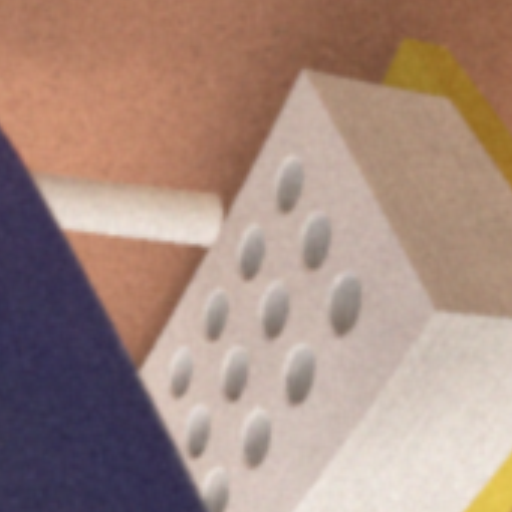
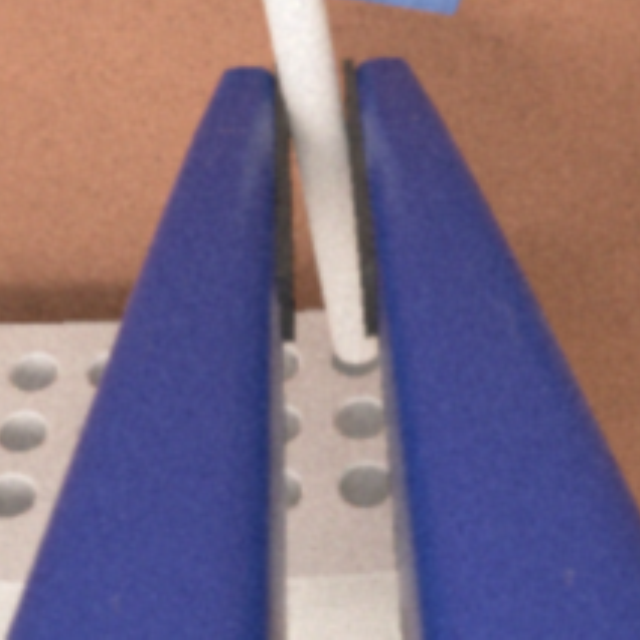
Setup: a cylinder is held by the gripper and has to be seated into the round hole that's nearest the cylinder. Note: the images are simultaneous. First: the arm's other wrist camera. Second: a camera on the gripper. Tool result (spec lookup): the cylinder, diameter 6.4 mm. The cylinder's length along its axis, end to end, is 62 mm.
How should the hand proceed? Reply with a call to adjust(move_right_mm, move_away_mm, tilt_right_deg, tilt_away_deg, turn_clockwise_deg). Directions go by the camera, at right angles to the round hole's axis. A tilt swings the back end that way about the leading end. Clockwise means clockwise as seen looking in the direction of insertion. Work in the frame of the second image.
adjust(-0.5, -0.6, 4, 0, 0)
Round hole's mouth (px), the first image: (314, 241)
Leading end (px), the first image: (211, 219)
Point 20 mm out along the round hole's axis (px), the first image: (175, 219)
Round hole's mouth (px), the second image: (361, 417)
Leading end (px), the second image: (358, 345)
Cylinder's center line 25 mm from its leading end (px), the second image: (333, 212)
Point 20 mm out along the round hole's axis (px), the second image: (353, 324)
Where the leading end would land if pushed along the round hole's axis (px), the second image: (364, 414)
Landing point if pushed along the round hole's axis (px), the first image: (314, 236)
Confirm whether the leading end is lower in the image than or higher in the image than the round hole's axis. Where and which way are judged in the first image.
Higher
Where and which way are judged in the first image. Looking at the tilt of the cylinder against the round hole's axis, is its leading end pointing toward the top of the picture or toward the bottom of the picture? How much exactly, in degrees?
3.0° up
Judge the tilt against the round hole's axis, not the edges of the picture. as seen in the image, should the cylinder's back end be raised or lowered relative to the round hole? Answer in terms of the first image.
it should be raised.
